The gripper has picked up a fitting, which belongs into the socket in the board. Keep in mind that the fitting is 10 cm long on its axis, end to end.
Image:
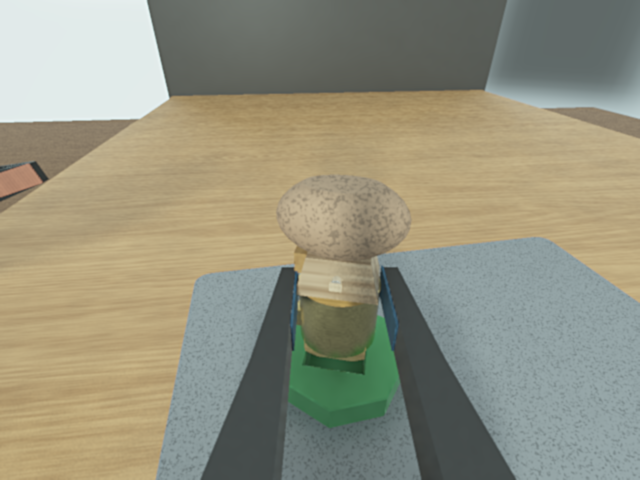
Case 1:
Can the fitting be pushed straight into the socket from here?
Yes. It's lined up and straight, so slide it straight in.
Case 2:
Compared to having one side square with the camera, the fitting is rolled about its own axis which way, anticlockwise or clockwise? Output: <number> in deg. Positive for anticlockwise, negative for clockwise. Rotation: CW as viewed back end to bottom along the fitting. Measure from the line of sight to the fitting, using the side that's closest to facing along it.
-6
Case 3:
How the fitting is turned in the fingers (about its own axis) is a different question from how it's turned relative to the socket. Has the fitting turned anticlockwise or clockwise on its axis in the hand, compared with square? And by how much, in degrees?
clockwise, 10°
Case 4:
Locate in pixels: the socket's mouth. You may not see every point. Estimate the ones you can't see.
[336, 350]
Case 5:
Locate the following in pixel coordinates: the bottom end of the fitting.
[336, 348]
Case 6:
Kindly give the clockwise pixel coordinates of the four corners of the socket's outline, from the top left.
[312, 330], [365, 338], [363, 373], [304, 364]
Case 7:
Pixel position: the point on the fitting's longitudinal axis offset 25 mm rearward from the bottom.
[338, 316]
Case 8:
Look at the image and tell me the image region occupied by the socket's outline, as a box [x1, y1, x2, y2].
[304, 330, 365, 373]
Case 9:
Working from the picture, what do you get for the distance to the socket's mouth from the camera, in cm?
19.9 cm
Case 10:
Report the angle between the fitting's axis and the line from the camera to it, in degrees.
39°
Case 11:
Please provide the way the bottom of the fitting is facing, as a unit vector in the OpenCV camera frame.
[0.00, 0.84, 0.54]
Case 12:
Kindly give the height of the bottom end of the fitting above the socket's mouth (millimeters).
2.3 mm
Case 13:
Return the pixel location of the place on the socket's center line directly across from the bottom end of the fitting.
[336, 347]
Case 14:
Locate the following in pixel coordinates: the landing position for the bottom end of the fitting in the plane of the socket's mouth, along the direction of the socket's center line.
[336, 350]
